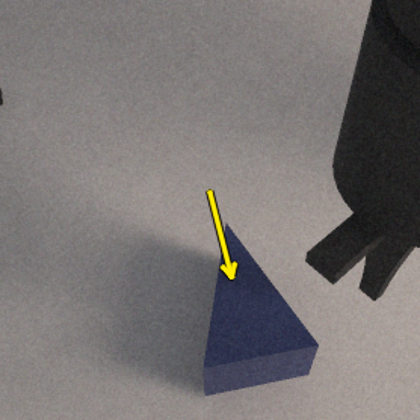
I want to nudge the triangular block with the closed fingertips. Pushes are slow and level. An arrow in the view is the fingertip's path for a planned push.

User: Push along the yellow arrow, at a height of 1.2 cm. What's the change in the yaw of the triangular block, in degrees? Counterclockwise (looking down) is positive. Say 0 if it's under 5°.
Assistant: 0
